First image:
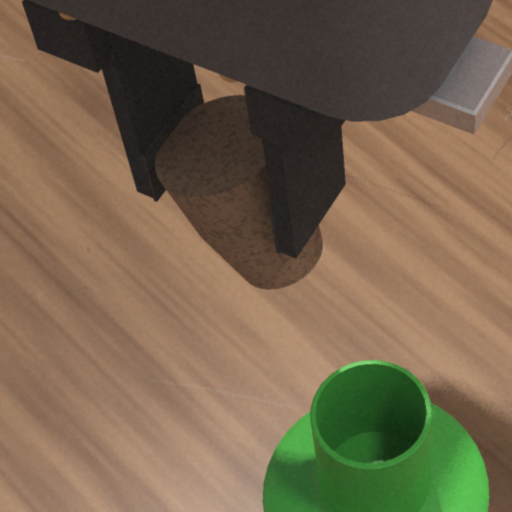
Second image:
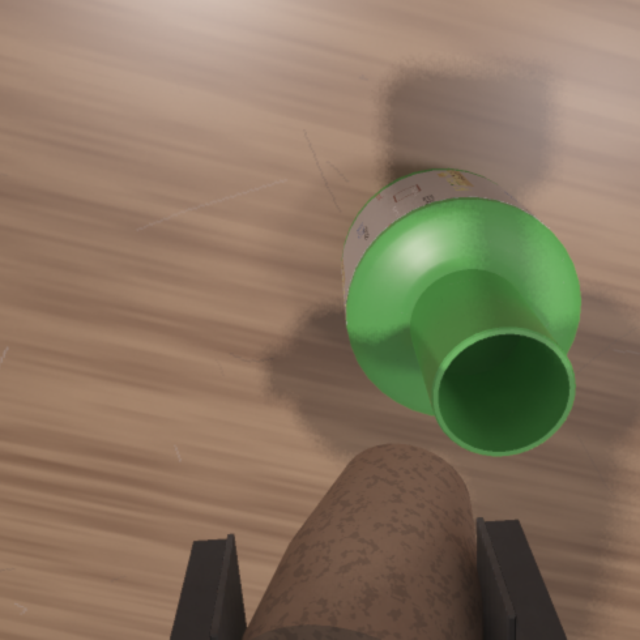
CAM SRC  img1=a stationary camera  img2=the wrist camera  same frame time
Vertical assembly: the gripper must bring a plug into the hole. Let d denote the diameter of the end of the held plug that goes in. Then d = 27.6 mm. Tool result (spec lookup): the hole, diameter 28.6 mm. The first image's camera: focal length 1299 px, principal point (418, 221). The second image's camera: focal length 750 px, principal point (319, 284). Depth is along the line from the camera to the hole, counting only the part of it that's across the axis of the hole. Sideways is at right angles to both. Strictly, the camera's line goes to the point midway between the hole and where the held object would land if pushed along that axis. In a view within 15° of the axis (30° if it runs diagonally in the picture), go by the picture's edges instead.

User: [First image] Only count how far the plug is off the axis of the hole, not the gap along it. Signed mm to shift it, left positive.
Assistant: -17.7 mm
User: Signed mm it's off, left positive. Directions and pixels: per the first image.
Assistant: 17.7 mm
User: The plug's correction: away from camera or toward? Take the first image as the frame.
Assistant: Toward the camera.
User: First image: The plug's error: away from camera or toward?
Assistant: Away from the camera.
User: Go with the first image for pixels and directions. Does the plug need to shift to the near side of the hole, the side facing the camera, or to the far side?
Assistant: near
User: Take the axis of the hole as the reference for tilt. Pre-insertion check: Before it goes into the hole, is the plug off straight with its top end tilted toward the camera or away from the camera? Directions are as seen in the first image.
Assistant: Its top end is tilted 6° away from the camera.
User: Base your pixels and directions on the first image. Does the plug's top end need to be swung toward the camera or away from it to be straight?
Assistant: The top end needs to be swung toward the camera.
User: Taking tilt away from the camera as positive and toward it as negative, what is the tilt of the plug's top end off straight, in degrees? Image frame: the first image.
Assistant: +6°
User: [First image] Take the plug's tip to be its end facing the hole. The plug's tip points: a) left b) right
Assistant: b
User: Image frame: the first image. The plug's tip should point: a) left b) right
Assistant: a
